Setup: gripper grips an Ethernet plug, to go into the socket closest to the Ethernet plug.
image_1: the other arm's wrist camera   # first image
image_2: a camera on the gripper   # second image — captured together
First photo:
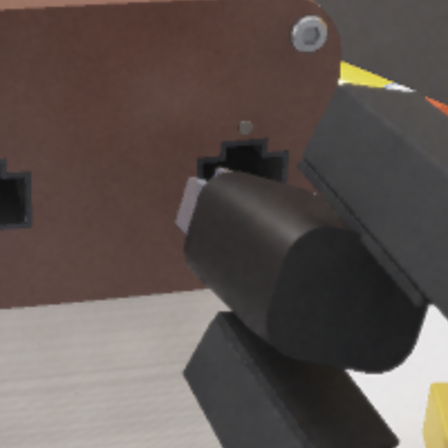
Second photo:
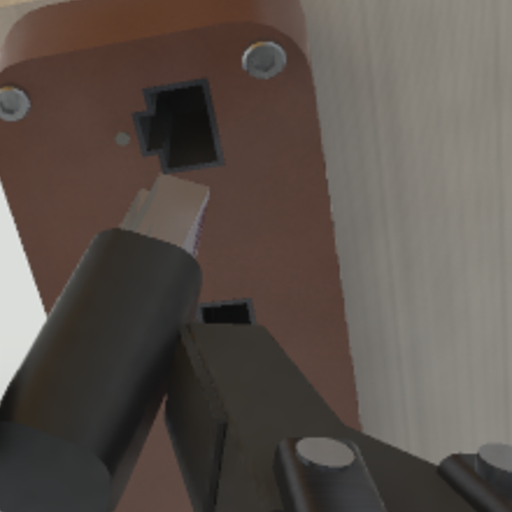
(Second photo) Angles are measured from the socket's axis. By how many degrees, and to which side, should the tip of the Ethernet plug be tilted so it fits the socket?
14.0° to the left
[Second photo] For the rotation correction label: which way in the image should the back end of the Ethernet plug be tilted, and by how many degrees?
Right, 14.0°
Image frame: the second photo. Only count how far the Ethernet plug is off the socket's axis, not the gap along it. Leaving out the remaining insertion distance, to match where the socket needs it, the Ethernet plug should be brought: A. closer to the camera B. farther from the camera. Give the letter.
A
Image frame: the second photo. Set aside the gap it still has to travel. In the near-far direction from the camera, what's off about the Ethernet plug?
It's too far from the camera.
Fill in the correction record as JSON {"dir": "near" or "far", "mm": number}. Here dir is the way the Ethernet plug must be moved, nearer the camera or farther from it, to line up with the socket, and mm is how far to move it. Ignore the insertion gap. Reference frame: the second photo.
{"dir": "near", "mm": 6.5}
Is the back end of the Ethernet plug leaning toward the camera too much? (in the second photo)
No
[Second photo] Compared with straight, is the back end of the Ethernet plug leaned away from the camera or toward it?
Away from the camera
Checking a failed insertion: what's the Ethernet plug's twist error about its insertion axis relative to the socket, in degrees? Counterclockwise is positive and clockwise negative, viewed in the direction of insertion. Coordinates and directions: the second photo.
-19.5°
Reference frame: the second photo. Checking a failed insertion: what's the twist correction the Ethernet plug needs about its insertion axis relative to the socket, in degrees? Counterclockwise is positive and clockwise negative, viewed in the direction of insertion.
19.5°
